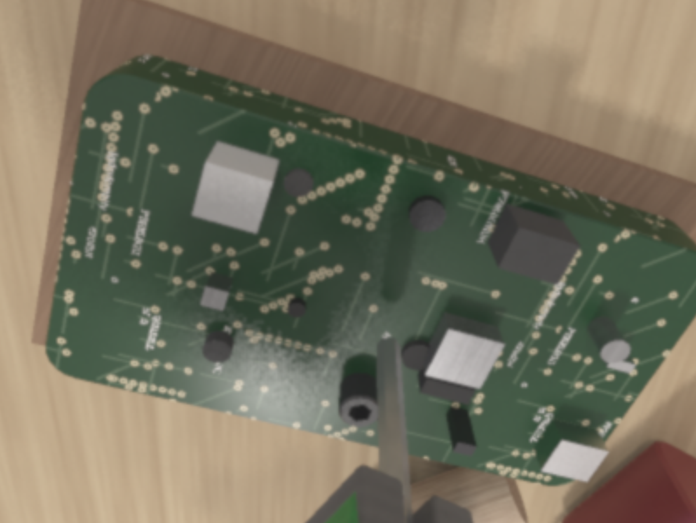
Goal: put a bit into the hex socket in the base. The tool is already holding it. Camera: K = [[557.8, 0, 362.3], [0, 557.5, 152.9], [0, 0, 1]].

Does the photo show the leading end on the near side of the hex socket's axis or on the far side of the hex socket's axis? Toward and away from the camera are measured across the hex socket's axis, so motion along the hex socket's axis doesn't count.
near side
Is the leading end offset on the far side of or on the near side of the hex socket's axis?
near side
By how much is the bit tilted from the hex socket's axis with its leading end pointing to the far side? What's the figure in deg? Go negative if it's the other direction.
2
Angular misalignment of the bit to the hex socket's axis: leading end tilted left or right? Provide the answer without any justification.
right
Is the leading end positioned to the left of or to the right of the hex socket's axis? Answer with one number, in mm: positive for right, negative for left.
6
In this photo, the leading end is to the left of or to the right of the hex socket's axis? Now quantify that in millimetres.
6 mm right
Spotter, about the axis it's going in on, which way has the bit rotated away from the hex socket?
Clockwise
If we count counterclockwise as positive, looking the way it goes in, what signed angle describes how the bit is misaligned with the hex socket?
-14°
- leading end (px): [388, 344]
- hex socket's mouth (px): [359, 412]
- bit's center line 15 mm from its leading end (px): [391, 415]
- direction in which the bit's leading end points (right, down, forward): [0.01, -0.37, 0.93]
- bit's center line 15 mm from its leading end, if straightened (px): [394, 416]
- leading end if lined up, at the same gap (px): [359, 413]
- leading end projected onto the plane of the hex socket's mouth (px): [387, 343]
